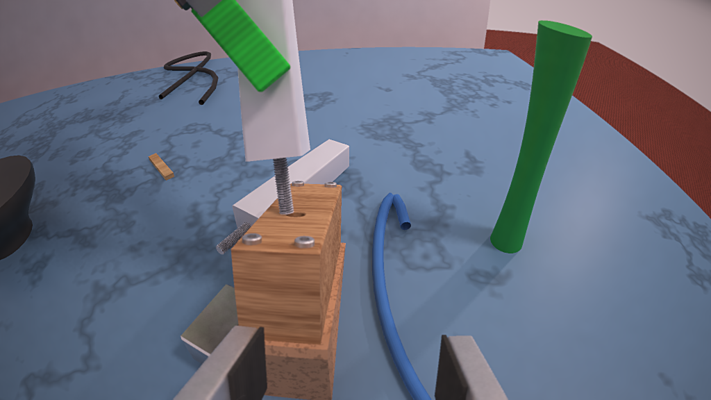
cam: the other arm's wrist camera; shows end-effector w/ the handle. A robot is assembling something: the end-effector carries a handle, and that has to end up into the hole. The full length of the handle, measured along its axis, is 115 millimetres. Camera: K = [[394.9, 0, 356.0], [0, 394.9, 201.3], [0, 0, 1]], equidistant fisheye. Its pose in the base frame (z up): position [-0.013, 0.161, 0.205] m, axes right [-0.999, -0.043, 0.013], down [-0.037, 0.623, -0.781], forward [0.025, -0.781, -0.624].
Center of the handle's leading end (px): [286, 212]
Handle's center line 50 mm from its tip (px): [271, 86]
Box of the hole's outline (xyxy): [286, 211, 305, 216]
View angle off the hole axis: 73°
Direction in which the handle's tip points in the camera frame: [0.09, 0.97, 0.23]
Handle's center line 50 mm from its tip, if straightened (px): [286, 84]
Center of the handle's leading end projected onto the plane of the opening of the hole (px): [286, 213]
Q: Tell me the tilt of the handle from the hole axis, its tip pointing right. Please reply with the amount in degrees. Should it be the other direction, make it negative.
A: 7
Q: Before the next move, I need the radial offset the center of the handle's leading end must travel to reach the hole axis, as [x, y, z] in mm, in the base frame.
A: [-3.7, -0.1, 0.0]
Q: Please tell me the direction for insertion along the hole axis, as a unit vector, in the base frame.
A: [0.00, 0.41, -0.91]
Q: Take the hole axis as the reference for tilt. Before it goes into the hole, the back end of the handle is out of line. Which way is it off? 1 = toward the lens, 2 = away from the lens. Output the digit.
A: 2
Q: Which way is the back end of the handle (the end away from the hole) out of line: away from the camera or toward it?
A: Away from the camera
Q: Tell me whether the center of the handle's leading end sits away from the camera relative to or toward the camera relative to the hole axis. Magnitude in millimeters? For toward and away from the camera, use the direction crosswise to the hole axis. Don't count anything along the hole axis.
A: Away, 0.6 mm
